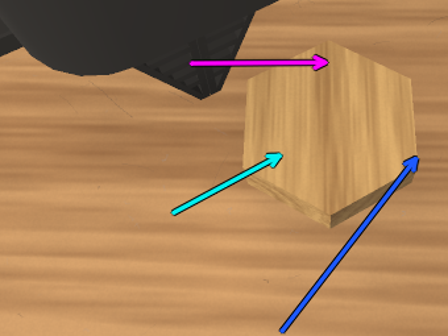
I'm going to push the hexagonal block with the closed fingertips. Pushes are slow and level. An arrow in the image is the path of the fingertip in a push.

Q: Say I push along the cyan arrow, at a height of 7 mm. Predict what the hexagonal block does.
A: It slides along with almost no turn.
